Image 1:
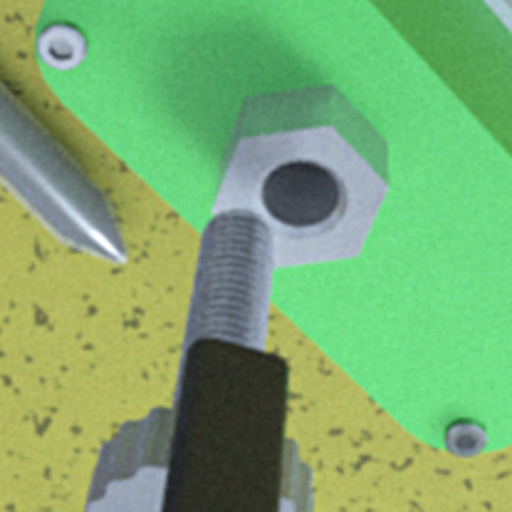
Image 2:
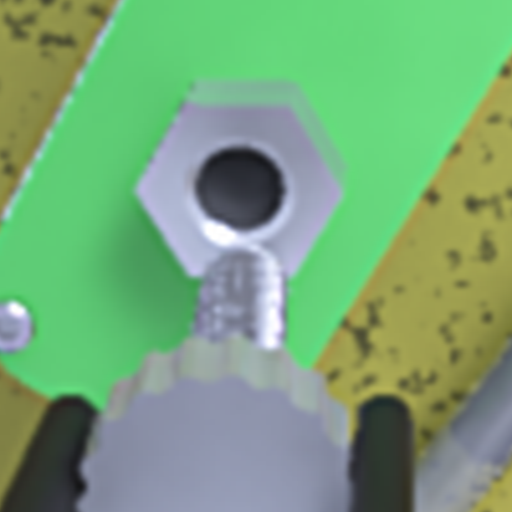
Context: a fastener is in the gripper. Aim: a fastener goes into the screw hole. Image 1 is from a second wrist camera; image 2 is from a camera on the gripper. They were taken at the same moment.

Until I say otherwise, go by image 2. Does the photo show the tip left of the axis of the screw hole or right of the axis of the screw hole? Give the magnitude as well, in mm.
Right, 2.8 mm
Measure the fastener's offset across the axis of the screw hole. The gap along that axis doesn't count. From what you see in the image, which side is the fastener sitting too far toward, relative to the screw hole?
The right
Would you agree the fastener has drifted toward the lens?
No
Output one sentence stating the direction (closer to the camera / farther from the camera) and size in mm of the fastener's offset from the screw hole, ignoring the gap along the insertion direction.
The fastener is 5.4 mm farther from the camera.
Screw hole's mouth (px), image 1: [300, 199]
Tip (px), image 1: [239, 237]
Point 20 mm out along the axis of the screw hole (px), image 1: [292, 309]
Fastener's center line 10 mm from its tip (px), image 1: [230, 297]
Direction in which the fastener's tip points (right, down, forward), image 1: [0.01, -0.53, 0.85]
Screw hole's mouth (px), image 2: [239, 192]
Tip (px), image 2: [245, 284]
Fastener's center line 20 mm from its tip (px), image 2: [234, 371]
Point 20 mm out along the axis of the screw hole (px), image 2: [217, 264]
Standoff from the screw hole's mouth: 8.8 mm
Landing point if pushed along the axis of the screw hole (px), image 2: [253, 251]
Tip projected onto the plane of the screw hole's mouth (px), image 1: [244, 191]
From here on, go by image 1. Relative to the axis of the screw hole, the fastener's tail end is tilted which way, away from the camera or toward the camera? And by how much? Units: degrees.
Away, 2.7°
